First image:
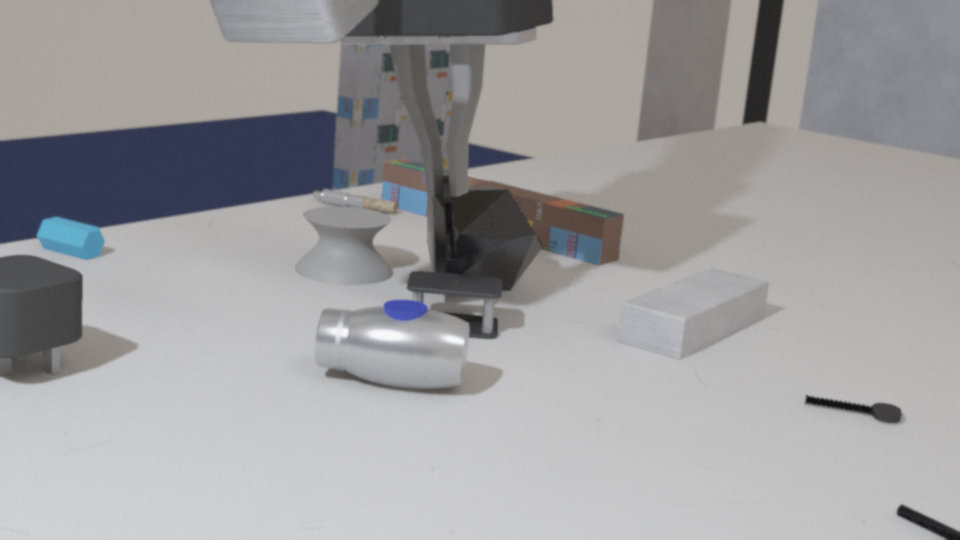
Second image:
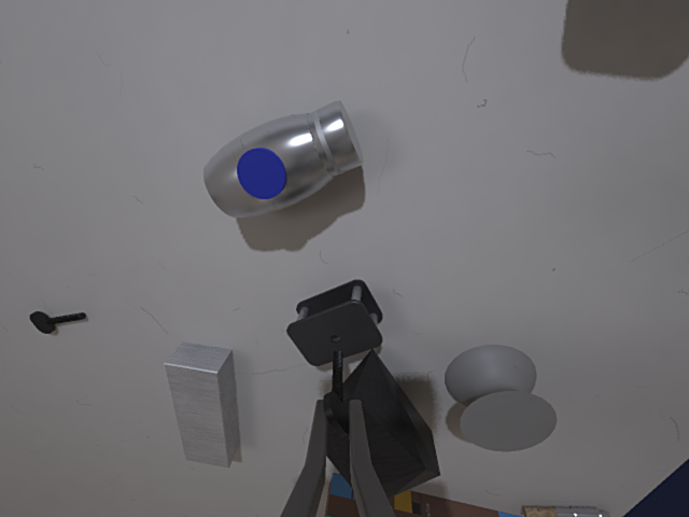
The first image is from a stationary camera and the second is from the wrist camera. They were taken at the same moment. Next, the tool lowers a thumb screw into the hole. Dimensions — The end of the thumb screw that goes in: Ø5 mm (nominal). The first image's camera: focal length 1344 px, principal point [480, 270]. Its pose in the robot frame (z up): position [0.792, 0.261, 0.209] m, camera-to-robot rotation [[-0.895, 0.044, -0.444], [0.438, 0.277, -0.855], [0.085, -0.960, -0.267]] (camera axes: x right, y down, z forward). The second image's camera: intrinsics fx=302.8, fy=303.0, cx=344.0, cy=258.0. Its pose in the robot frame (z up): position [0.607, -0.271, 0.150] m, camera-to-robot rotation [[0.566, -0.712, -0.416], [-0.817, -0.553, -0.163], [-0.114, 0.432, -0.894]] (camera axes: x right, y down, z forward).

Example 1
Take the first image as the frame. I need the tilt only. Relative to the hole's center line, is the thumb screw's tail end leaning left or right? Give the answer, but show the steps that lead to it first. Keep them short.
Tip at [451, 258]
30 mm back along its center line: [447, 200]
If it were straight, that would be at [456, 200]
The difference has a component of 8.9 px left
At about 2.03 px/mm, that's 8.9 / 2.03 = 4.4 mm
Its tail end leans asin(4.4 / 30) = 8° that way, so its tip points right
So: left
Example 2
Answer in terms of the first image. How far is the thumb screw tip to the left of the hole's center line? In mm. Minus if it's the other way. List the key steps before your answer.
Tip at [451, 258], hole at [455, 281]
Gap along the axis ≈ 11.2 mm
Pushed straight in, it lands at [450, 280]
Its miss has a component of 5.6 px left
Scale that way ≈ 2.0 px/mm
Offset = 5.6 / 2.0 = 2.8 mm
So: 2.8
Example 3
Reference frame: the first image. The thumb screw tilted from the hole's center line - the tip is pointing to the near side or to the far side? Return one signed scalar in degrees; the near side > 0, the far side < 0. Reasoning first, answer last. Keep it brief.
If it were straight, the thumb screw would be seen about 75° from end-on
It's seen about 75° from end-on
Its tail end leans 75 - 75 = 0°
So: 0
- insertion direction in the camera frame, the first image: [-0.09, 0.96, 0.27]
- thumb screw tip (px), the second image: [337, 353]
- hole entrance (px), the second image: [335, 339]
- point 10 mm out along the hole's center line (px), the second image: [332, 352]
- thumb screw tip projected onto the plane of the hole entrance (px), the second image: [340, 339]
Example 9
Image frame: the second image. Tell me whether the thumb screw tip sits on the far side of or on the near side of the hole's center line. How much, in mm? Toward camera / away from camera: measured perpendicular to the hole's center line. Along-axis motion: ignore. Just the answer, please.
near side, 0.9 mm
